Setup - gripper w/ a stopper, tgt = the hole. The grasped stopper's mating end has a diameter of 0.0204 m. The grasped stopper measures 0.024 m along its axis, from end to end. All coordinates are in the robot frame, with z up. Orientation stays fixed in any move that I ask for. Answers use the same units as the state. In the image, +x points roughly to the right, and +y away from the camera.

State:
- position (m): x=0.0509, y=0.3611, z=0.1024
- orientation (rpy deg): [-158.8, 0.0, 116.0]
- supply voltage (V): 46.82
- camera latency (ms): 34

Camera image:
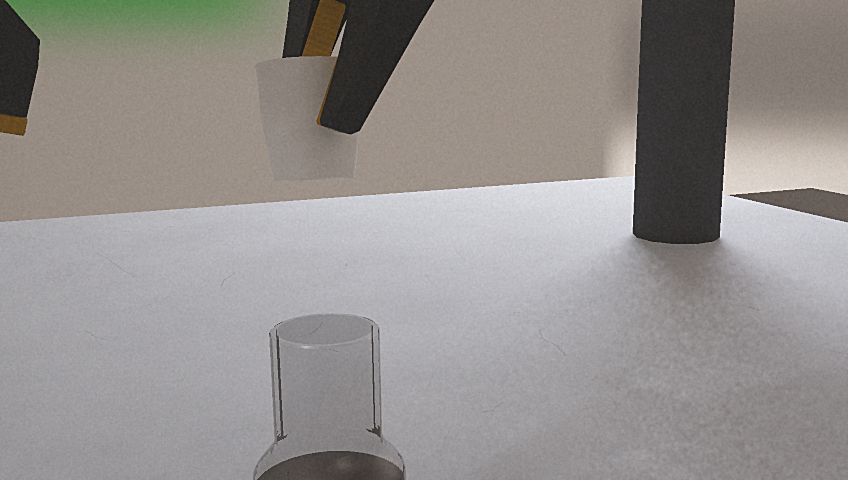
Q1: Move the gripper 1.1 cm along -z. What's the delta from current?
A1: x=0.0000, y=0.0000, z=-0.0110

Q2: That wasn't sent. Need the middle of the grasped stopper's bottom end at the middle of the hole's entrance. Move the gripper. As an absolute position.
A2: x=0.0517, y=0.3623, z=0.0694
